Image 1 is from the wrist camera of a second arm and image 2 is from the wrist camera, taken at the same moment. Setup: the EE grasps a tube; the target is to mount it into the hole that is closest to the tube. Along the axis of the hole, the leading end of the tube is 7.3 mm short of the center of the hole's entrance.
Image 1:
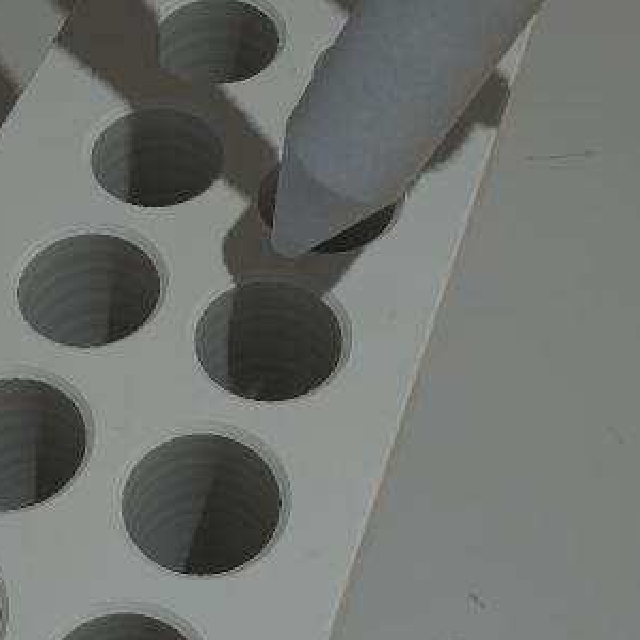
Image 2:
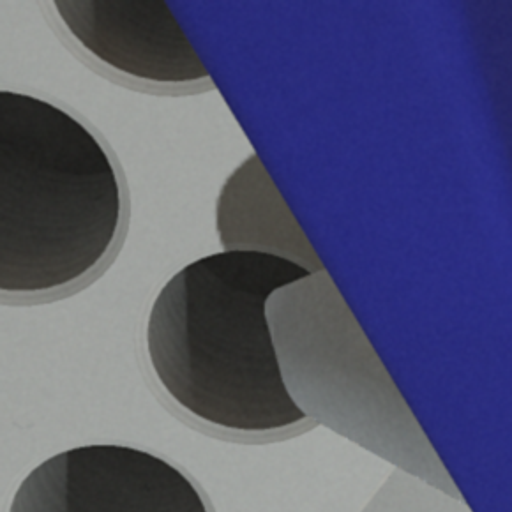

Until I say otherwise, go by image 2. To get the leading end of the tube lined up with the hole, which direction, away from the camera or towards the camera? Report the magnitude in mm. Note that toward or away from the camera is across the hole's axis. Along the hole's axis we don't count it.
6.9 mm away
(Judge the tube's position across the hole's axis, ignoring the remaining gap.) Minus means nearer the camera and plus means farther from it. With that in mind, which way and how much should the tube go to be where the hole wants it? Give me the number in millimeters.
+6.9 mm
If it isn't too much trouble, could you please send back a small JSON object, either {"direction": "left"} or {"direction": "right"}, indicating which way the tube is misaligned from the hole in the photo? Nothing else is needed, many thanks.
{"direction": "right"}
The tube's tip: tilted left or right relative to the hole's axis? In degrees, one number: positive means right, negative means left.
-28
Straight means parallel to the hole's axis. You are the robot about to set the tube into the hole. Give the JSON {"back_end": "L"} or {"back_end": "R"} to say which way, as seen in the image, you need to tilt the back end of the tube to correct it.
{"back_end": "L"}
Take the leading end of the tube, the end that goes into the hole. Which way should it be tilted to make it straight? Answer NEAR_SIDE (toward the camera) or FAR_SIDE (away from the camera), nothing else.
NEAR_SIDE
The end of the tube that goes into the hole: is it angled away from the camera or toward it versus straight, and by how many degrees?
Away from the camera, 9°
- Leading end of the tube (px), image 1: [284, 246]
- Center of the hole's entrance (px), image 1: [268, 334]
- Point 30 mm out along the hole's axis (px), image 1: [279, 144]
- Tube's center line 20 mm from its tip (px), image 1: [379, 105]
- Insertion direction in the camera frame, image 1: [0.03, 0.46, 0.89]
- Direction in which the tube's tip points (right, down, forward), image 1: [-0.44, 0.57, 0.70]
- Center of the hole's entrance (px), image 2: [249, 346]
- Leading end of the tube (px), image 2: [284, 307]
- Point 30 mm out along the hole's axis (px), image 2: [228, 479]
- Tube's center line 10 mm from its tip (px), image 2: [341, 335]
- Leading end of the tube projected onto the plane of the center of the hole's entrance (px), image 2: [287, 281]
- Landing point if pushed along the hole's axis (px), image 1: [281, 286]
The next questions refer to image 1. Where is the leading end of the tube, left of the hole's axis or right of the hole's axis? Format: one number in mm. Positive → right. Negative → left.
1.3
